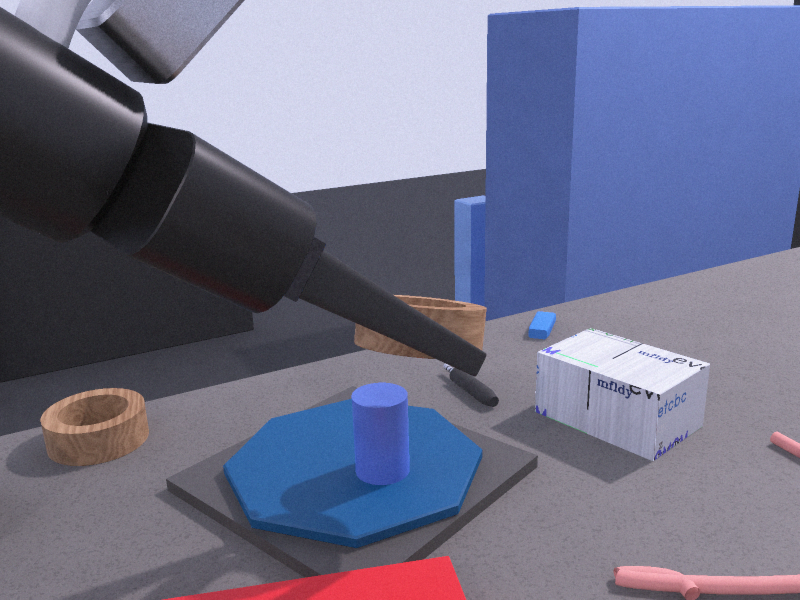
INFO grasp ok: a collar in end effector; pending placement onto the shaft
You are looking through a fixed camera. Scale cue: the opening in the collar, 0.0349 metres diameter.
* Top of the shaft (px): (379, 394)
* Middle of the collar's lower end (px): (417, 347)
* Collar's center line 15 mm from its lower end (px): (421, 310)
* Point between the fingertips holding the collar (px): (430, 341)
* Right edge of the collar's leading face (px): (481, 353)
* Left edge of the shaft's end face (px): (351, 395)
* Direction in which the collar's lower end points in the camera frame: [-0.09, 0.99, 0.08]
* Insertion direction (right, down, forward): [0.03, 0.94, 0.33]
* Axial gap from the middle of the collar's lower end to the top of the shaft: 30.9 mm
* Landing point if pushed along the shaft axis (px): (419, 417)
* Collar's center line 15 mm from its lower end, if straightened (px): (417, 312)

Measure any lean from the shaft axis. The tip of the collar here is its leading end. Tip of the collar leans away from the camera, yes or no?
No

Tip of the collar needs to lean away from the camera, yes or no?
Yes

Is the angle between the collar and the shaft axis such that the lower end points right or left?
Left

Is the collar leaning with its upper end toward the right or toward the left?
Its upper end is leaning toward the right.

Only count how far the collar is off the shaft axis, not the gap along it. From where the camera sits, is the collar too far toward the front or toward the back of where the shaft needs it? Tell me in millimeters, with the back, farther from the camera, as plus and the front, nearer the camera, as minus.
-21.7 mm
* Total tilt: 16°
